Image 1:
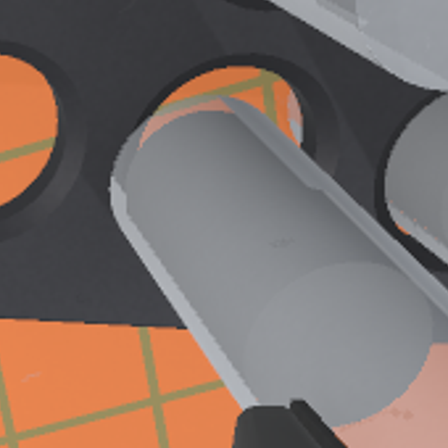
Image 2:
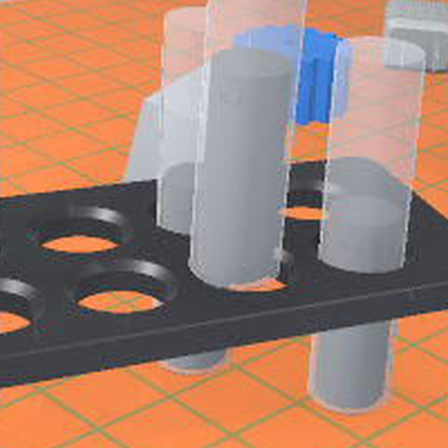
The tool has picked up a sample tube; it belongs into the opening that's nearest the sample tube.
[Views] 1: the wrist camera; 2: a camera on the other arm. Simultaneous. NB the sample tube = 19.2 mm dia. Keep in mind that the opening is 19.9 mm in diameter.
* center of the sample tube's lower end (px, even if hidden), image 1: (194, 176)
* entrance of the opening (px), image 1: (230, 159)
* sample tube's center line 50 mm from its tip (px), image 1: (346, 358)
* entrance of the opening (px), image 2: (246, 265)
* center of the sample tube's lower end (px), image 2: (234, 269)
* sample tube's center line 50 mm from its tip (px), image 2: (253, 50)
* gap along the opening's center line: 0.6 mm
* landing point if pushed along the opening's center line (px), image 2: (234, 272)
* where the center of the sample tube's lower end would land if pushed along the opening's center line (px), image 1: (193, 175)
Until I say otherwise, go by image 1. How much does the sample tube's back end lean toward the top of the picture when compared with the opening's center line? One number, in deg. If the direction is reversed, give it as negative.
-2.8
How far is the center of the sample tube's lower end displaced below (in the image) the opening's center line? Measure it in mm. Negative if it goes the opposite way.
1.8
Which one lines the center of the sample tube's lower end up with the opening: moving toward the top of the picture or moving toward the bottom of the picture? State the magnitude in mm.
up, 1.8 mm
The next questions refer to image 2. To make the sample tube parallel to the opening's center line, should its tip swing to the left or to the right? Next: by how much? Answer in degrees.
right, 1.3°
